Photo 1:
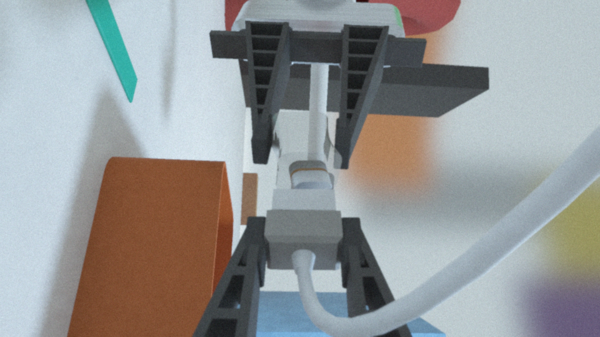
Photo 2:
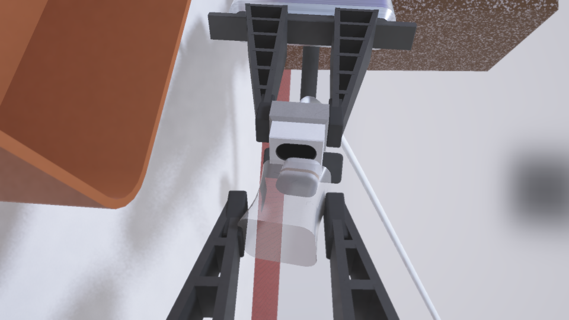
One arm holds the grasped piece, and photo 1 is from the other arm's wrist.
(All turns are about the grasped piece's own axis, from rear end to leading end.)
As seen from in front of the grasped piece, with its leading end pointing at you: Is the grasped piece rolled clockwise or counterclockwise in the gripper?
clockwise
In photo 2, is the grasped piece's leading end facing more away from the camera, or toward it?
away
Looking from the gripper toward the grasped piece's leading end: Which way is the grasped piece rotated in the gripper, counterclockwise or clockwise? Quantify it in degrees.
6° counterclockwise
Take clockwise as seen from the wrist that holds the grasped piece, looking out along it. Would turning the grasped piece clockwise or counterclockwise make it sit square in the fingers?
clockwise
